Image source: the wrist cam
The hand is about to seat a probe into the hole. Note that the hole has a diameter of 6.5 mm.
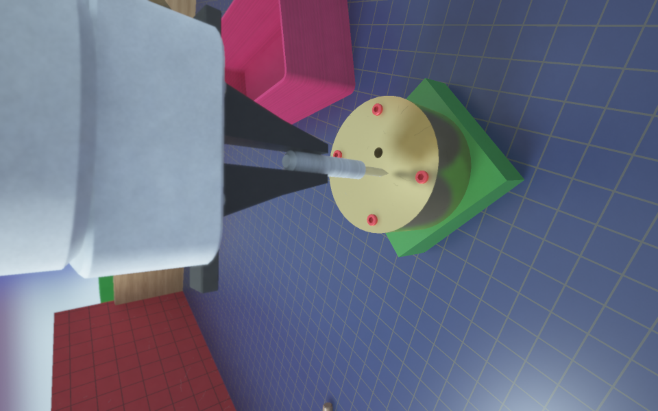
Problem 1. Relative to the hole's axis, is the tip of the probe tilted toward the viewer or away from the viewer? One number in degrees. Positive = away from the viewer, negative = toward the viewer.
0.0

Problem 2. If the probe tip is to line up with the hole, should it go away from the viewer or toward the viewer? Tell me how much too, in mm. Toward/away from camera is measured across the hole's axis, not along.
Away, 11.3 mm

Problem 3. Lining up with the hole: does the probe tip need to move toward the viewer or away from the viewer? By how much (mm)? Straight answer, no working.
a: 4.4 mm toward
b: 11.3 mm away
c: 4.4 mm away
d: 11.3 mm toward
b

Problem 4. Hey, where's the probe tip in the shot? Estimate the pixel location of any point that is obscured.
[388, 173]

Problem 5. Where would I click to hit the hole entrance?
[378, 152]

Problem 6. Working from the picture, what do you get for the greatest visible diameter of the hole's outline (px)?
11 px

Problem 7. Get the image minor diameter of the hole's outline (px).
8 px

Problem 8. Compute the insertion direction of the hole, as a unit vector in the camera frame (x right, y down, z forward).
[0.72, 0.01, 0.69]

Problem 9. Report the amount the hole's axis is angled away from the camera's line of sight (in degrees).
39.1 degrees

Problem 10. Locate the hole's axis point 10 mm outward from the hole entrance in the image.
[367, 150]

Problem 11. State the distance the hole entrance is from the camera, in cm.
20.0 cm

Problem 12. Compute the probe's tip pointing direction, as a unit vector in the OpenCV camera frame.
[0.72, 0.01, 0.69]

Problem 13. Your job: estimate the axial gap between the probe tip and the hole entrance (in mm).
2.2 mm

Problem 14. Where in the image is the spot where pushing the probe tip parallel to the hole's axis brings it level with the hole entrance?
[390, 173]
